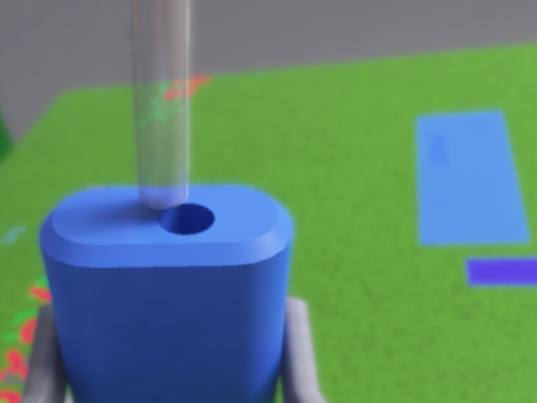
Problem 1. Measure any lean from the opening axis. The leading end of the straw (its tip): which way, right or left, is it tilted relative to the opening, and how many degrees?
Left, 2°
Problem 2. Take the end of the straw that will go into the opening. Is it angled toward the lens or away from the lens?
Away from the lens
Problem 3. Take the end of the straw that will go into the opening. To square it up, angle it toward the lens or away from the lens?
Toward the lens
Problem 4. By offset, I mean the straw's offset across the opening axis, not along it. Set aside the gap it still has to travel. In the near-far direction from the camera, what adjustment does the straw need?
Move it nearer the camera.
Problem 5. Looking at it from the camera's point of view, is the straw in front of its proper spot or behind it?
behind
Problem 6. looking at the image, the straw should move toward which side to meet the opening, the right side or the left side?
the right side
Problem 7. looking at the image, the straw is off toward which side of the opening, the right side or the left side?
the left side
